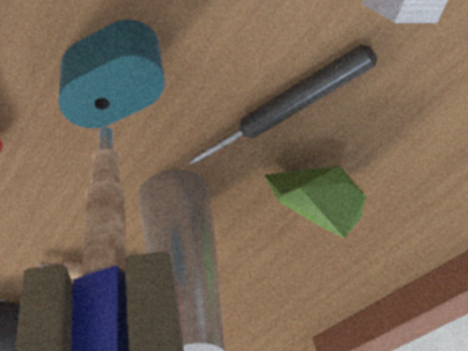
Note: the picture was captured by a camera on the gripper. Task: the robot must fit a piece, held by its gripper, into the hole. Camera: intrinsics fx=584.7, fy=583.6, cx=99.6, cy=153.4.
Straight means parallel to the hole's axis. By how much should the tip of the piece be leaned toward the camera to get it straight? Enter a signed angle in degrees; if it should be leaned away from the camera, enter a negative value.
-3°
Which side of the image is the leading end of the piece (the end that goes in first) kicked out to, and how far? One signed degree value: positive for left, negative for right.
-2°
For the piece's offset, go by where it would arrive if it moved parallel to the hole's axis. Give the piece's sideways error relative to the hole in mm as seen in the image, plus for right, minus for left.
+1.0 mm
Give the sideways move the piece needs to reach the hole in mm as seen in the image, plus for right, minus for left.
-1.0 mm
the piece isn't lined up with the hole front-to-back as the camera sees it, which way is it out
forward, toward the camera
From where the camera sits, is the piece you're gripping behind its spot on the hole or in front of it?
In front
